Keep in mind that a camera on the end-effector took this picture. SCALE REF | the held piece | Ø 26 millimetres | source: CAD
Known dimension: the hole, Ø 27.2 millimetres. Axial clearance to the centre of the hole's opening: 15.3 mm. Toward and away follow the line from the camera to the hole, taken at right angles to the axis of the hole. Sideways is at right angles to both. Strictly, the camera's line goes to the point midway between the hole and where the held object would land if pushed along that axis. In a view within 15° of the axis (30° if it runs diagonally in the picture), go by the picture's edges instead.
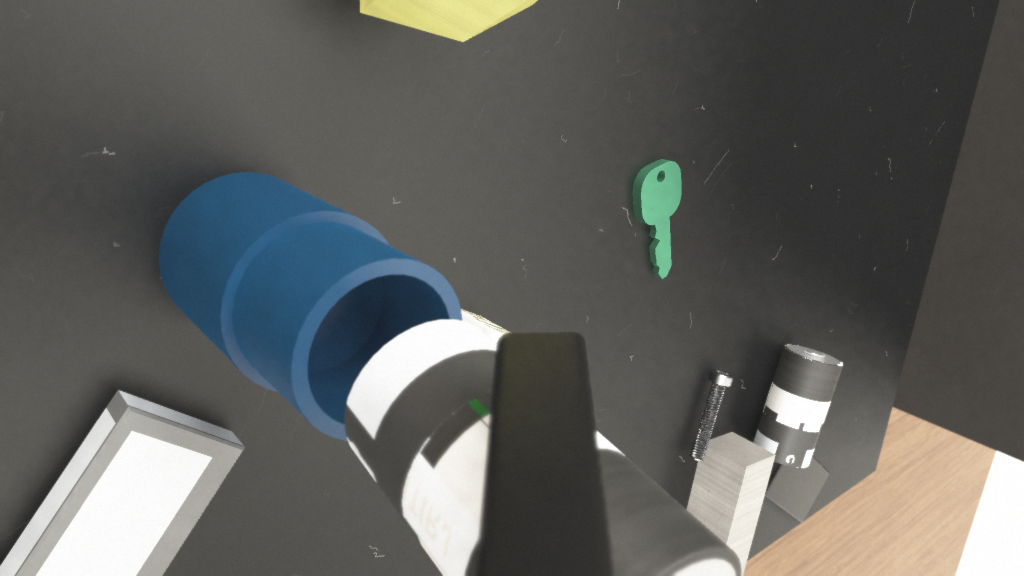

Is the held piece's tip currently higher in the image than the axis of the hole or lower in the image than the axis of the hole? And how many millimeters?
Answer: lower, 1.7 mm
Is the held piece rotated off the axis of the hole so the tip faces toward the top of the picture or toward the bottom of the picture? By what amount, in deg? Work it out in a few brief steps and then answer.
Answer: Tip at [424, 395]
10 mm back along its center line: [458, 432]
If it were straight, that would be at [463, 423]
The difference has a component of 9.9 px toward the bottom of the picture
At about 7.21 px/mm, that's 9.9 / 7.21 = 1.4 mm
Its tail end leans asin(1.4 / 10) = 8° that way, so its tip points toward the top of the picture
Final answer: up, 8 degrees
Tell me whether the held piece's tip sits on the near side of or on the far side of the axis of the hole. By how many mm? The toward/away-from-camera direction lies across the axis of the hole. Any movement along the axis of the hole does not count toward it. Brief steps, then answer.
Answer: Tip at [424, 395], hole at [383, 352]
Gap along the axis ≈ 15.3 mm
Pushed straight in, it lands at [373, 357]
Its miss has a component of 5.6 px to the near side
Scale that way ≈ 4.73 px/mm
Offset = 5.6 / 4.73 = 1.2 mm
Final answer: near side, 1.2 mm
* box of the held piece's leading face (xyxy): [343, 319, 495, 466]
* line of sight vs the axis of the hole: 39 degrees
